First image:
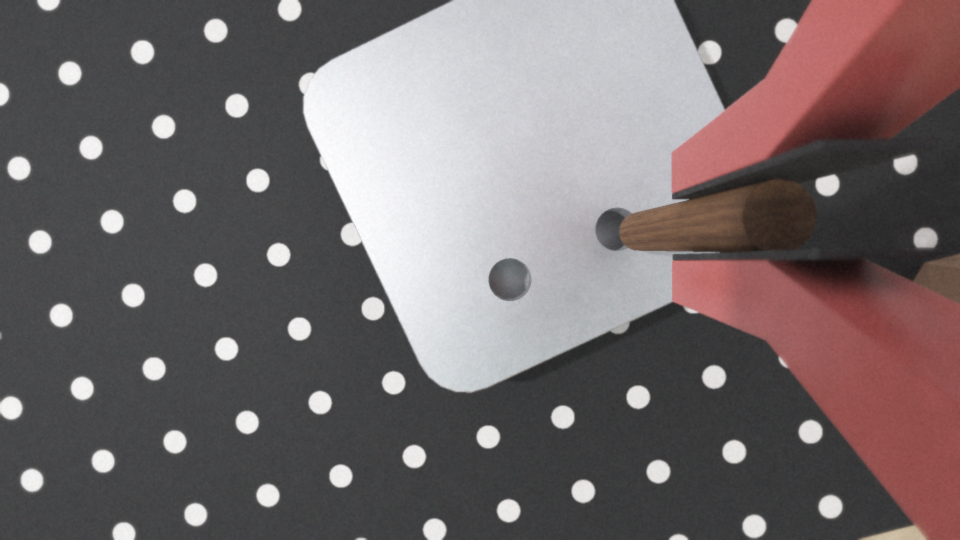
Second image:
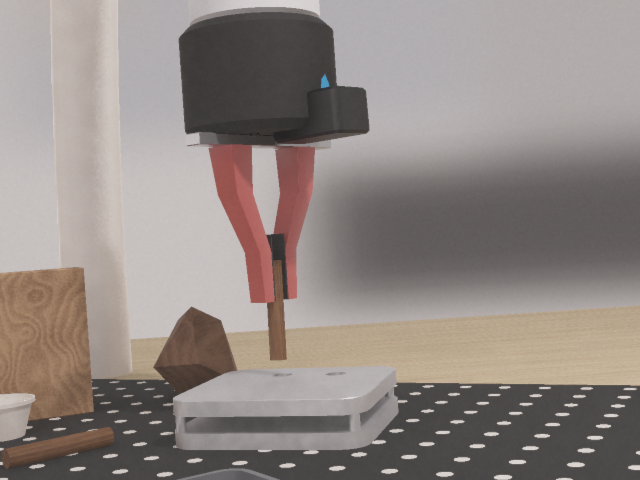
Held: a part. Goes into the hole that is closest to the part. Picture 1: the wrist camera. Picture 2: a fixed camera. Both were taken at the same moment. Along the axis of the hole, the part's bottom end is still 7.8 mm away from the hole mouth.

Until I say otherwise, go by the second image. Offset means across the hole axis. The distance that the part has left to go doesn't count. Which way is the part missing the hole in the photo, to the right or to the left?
It's missing it to the left.
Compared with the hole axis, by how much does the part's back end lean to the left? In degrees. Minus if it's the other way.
-1
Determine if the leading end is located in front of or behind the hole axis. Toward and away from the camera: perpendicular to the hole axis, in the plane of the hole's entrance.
behind
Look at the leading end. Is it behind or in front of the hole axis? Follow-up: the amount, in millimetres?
2.7 mm behind
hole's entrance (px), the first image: (617, 229)
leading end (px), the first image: (638, 231)
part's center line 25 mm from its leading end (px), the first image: (683, 226)
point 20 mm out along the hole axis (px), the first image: (643, 222)
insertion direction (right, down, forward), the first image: [0.02, -0.02, 1.00]
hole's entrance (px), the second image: (282, 374)
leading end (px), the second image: (278, 359)
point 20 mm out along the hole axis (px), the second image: (279, 337)
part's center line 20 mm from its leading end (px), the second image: (276, 321)
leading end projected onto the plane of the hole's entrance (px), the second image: (279, 374)
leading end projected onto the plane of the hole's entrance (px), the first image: (628, 233)
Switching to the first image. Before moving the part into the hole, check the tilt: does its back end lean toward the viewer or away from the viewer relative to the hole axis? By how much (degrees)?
0°
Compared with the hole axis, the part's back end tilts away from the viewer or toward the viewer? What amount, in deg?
0°
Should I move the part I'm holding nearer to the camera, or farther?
I should move it nearer.
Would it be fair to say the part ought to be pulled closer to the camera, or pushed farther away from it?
pulled
